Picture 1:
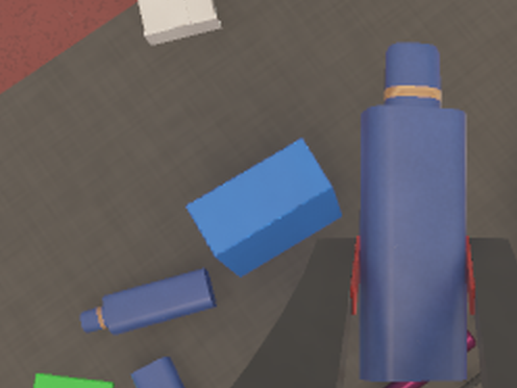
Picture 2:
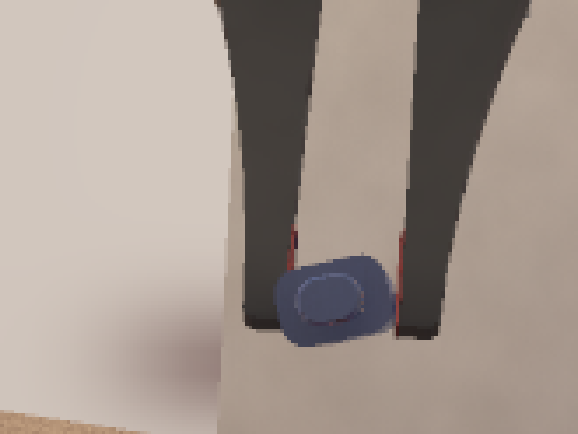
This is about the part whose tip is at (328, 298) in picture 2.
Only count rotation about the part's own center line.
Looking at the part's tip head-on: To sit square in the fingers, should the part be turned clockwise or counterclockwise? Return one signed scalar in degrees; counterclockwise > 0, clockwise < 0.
-15.5
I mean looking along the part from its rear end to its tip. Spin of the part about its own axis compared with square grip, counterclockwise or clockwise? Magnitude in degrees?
Clockwise, 15.5 degrees
